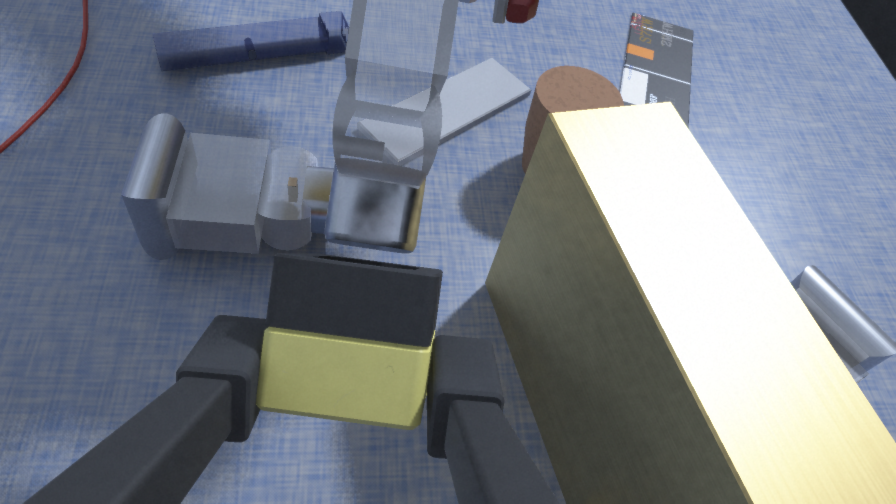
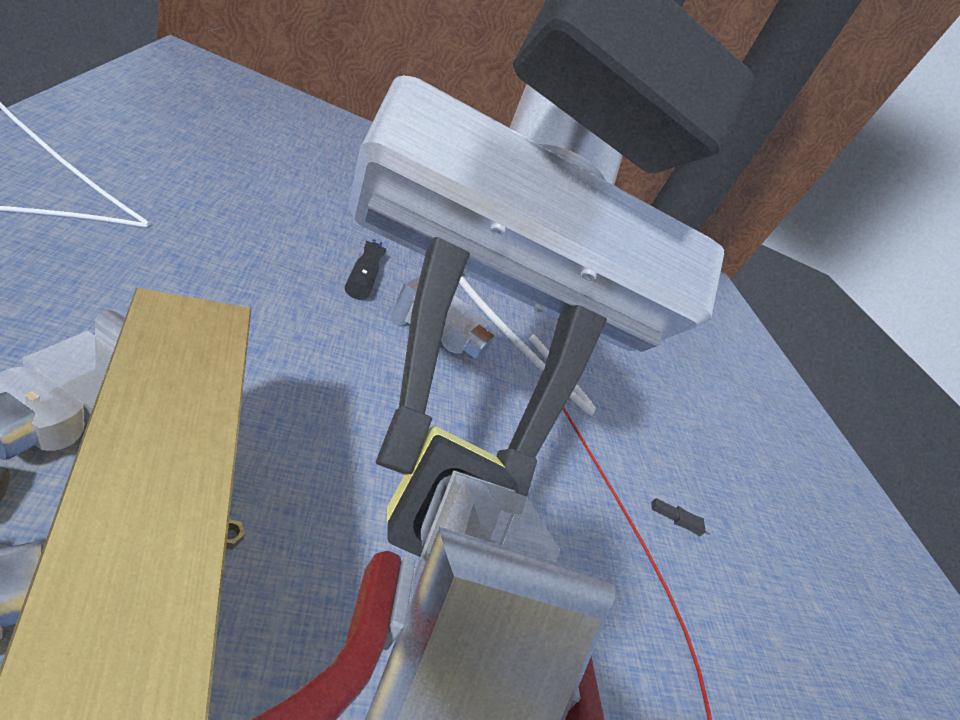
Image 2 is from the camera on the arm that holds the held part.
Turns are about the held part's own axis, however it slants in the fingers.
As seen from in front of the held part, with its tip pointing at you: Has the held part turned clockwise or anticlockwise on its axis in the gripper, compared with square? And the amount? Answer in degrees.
Clockwise, 7.8°
